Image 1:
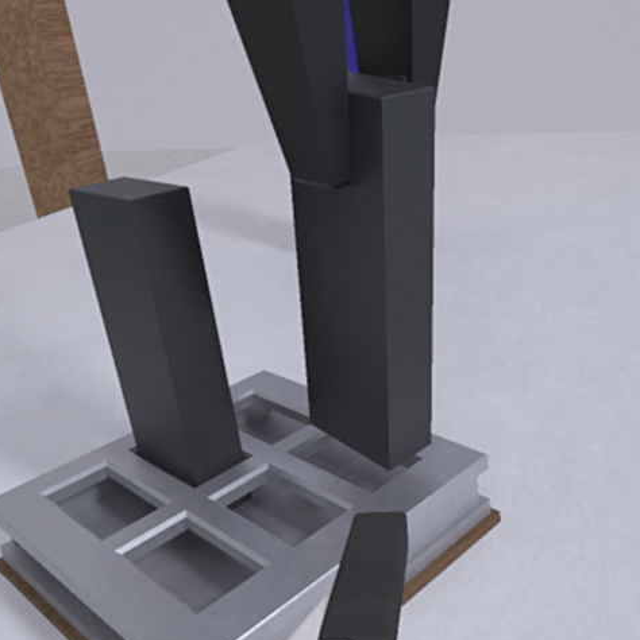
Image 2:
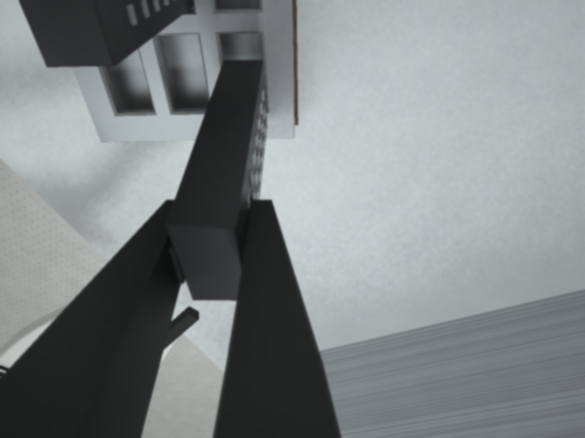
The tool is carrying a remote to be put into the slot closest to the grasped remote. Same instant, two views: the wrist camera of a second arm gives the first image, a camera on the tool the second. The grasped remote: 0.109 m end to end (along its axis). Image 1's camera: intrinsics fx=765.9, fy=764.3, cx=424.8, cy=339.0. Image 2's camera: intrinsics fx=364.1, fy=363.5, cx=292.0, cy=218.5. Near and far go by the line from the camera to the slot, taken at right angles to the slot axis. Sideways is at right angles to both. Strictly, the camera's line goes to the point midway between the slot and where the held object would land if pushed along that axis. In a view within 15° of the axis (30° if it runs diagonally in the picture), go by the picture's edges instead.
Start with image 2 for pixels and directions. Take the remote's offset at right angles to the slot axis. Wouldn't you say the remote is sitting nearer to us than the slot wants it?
No
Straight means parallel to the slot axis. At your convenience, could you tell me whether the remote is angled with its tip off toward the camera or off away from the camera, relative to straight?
Toward
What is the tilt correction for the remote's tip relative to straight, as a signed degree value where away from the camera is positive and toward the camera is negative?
+7°
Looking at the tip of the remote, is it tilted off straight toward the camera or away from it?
Toward
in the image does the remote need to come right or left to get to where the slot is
left
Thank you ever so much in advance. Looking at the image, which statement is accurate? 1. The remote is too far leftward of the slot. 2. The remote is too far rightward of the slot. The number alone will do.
2
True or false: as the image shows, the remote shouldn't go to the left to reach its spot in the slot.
False
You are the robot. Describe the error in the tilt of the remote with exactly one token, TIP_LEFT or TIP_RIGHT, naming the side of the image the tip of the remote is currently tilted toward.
TIP_LEFT
